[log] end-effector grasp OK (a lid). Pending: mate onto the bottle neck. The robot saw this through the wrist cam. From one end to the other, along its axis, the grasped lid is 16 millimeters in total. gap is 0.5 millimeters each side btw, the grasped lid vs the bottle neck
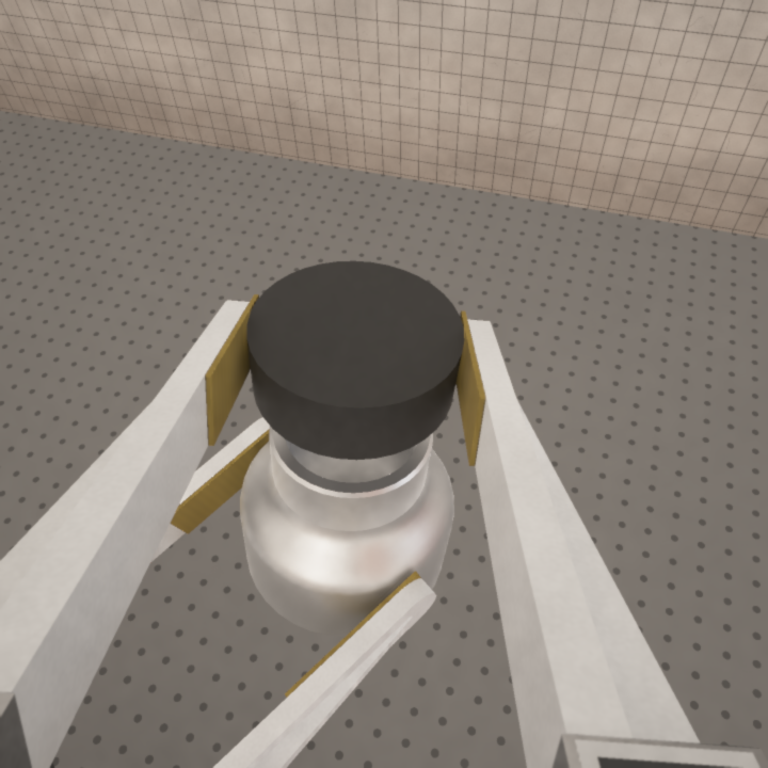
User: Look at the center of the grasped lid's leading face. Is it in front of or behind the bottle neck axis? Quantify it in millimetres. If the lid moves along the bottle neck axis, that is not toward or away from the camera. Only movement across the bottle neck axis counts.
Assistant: 0.0 mm
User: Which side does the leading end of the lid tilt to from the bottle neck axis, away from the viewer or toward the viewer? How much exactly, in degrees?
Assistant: 0°
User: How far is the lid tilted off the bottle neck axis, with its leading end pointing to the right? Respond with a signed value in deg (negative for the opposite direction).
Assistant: 0
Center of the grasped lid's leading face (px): (354, 380)
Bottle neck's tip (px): (351, 427)
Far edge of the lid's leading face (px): (357, 314)
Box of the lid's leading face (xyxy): [252, 314, 453, 460]
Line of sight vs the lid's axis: 44°
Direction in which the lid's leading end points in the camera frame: [-0.06, 0.69, 0.73]
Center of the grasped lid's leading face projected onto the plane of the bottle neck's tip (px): (351, 427)
